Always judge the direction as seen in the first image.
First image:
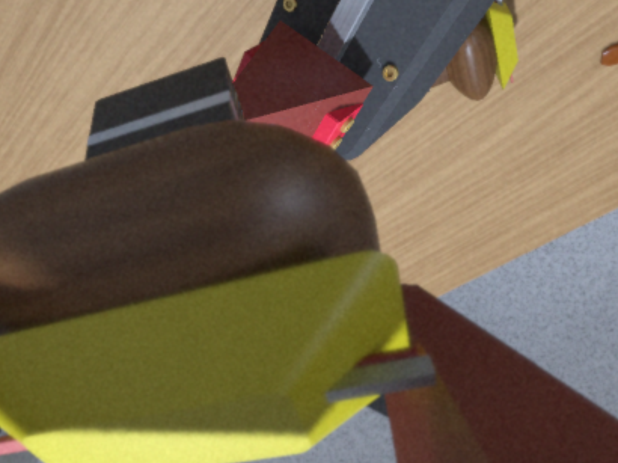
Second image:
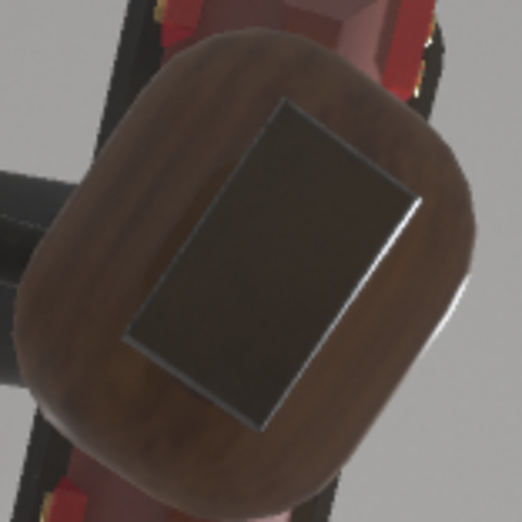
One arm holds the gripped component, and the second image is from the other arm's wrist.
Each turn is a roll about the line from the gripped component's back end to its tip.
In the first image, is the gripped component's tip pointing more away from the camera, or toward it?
away

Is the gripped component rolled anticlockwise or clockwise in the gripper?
anticlockwise
